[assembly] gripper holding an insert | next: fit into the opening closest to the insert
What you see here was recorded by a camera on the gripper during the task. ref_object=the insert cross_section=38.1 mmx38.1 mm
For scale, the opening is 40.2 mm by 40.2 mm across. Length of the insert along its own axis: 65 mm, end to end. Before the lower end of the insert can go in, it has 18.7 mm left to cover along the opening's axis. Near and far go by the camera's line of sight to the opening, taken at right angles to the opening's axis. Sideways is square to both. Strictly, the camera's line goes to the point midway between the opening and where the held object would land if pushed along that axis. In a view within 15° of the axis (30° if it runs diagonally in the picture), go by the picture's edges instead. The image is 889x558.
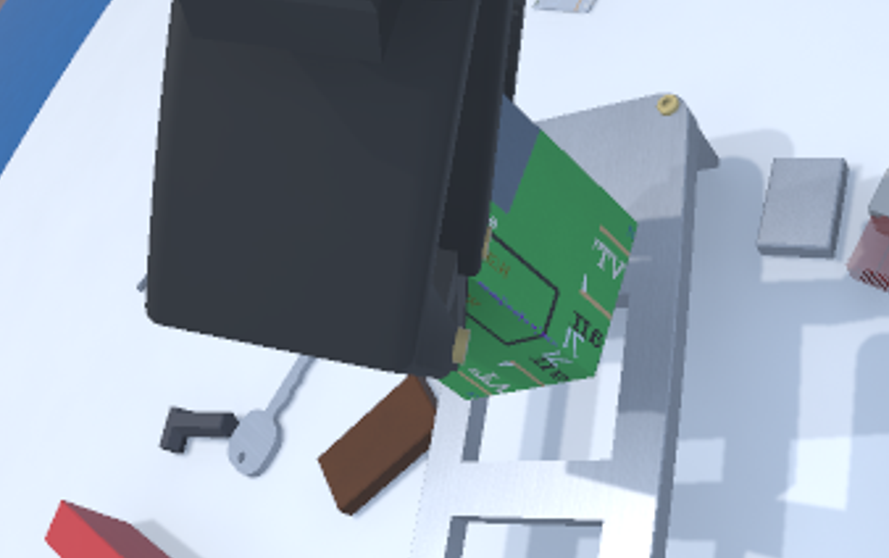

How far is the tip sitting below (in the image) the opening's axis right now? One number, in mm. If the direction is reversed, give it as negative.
-12.5
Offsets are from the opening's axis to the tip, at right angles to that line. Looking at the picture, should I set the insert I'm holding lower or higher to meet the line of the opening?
lower
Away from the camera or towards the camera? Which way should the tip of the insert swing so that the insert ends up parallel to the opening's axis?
Away
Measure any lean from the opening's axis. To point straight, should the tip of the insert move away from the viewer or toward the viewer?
away
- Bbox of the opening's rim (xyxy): [460, 293, 629, 461]
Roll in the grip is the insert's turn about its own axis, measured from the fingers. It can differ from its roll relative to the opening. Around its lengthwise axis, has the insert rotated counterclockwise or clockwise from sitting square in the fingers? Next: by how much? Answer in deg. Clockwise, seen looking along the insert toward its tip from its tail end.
Counterclockwise, 1°
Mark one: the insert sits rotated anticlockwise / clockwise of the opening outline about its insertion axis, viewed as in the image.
clockwise
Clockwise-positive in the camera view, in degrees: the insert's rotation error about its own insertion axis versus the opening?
2°
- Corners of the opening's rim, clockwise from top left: (486, 310), (629, 293), (611, 459), (460, 461)
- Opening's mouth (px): (544, 379)
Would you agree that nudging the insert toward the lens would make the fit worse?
Yes
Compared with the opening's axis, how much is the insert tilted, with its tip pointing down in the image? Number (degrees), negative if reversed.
1
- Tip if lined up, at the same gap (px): (502, 348)
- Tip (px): (554, 316)
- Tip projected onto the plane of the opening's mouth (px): (593, 349)
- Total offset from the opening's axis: 13.8 mm
